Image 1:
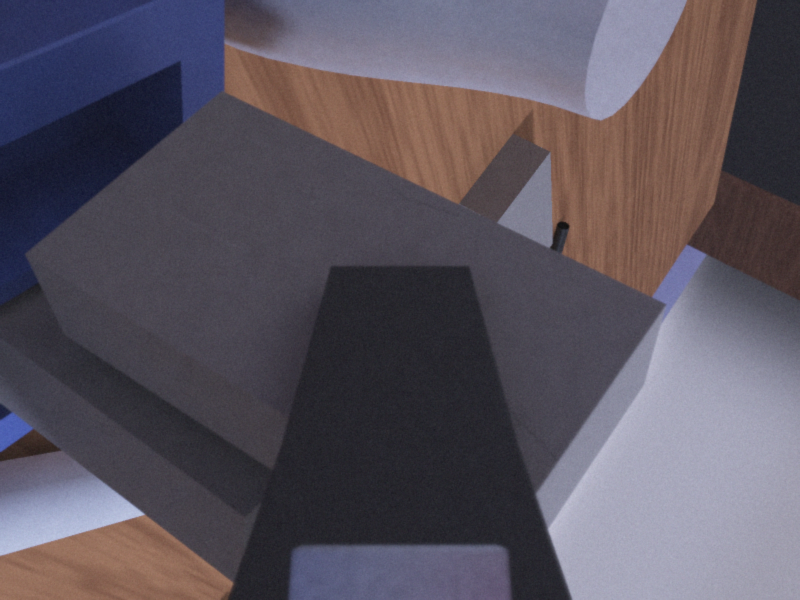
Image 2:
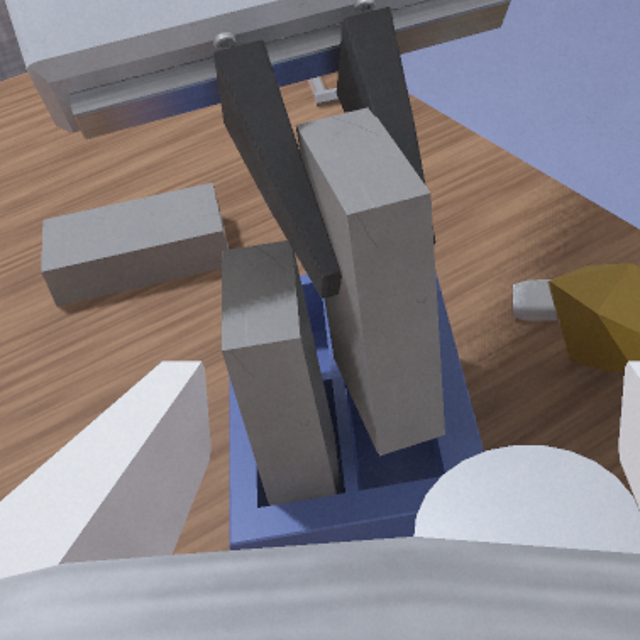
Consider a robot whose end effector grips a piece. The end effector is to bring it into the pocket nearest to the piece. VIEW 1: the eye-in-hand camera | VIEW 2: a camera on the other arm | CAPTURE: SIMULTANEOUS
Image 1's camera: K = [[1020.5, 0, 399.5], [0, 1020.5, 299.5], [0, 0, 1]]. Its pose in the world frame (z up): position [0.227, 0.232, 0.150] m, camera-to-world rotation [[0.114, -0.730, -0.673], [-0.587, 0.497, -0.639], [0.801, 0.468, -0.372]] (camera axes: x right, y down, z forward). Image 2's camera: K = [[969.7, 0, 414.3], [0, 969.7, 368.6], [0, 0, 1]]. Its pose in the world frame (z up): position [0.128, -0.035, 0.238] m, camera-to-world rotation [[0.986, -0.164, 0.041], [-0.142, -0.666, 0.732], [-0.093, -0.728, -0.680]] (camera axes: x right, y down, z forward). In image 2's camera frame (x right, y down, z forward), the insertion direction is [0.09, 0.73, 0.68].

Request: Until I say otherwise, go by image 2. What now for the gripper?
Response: Roll the piece 12° clockwise, as seen from its back end. Then push it straight in.
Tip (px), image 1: (144, 210)
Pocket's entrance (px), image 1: (77, 178)
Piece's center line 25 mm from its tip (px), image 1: (274, 283)
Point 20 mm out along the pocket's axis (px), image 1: (172, 237)
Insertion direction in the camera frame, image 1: [-0.80, -0.47, 0.37]
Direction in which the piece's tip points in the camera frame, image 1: [-0.82, -0.44, 0.38]
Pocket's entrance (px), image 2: (391, 423)
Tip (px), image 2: (387, 395)
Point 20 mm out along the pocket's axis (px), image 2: (383, 370)
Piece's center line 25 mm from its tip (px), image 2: (378, 325)
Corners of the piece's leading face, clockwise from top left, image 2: (333, 358), (394, 341), (445, 434), (379, 456)
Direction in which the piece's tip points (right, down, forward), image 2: [0.06, 0.72, 0.69]
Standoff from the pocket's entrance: 12.6 mm
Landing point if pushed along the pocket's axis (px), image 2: (392, 427)
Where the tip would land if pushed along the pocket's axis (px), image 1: (85, 174)
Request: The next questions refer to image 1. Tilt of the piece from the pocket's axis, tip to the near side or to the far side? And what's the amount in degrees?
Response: 1° to the far side
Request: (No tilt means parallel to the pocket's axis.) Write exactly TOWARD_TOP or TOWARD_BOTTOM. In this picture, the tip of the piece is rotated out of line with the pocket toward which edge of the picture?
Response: TOWARD_BOTTOM
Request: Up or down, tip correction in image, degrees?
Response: Up 2°
